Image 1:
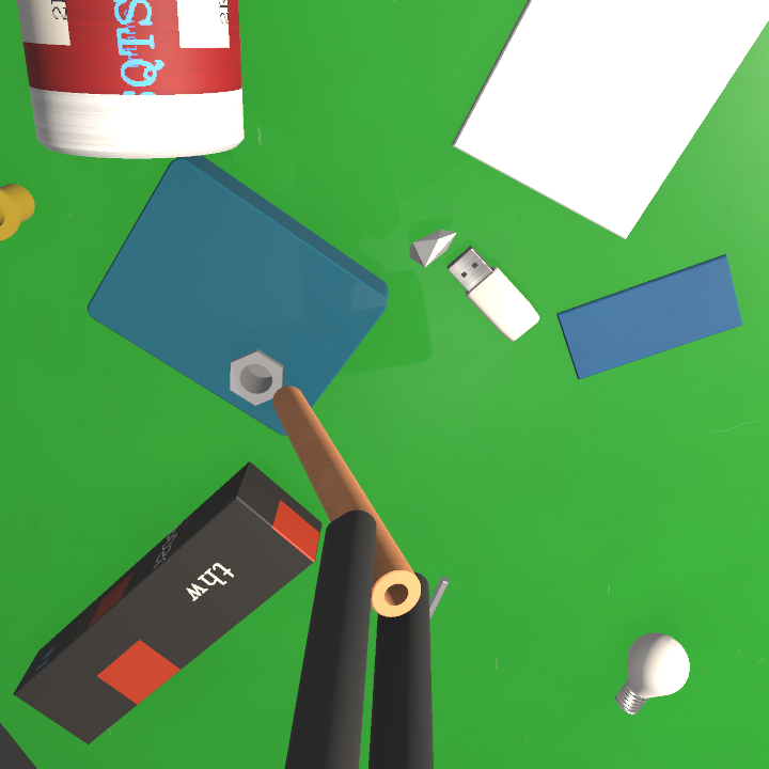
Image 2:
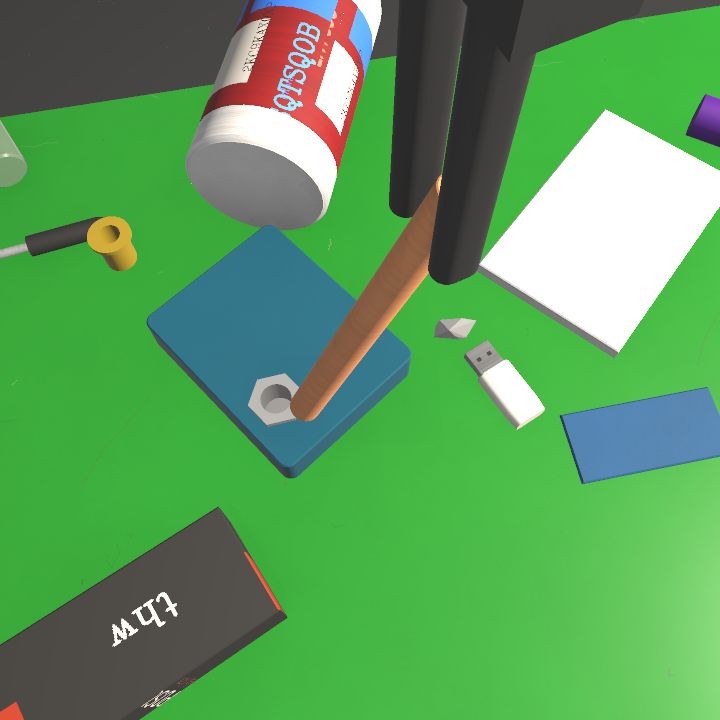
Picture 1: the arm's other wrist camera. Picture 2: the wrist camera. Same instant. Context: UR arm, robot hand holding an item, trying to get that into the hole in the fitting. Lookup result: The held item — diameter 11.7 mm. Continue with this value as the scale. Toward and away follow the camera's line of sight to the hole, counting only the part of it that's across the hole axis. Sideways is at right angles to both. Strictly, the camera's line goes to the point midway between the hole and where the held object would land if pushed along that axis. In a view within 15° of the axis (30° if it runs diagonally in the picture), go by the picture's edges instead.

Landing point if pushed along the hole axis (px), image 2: [306, 415]
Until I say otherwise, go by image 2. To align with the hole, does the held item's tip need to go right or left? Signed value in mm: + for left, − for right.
10
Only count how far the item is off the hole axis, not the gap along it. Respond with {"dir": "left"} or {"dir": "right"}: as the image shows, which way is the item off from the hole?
{"dir": "right"}
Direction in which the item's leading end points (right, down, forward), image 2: [-0.33, 0.42, 0.84]
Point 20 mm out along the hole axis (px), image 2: [270, 379]
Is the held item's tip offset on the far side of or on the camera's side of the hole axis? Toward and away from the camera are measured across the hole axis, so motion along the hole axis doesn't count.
Camera's side
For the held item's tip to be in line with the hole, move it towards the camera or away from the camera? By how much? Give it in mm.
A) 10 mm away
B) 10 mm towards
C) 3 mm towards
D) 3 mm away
A
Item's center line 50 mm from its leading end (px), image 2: [346, 349]
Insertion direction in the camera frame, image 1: [0.03, -0.42, 0.91]
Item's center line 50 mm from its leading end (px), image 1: [316, 451]
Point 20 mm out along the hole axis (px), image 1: [246, 402]
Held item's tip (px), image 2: [304, 406]
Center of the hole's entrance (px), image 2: [275, 398]
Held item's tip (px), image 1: [288, 400]
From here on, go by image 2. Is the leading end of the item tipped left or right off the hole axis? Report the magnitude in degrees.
Left, 19°
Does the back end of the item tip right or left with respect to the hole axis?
Right
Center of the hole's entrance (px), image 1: [256, 379]
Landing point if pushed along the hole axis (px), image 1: [291, 390]
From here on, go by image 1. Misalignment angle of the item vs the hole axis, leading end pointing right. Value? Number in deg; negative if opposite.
-15
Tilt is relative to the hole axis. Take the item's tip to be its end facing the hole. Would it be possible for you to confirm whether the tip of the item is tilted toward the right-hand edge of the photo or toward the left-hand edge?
It is tilted toward the left-hand edge.
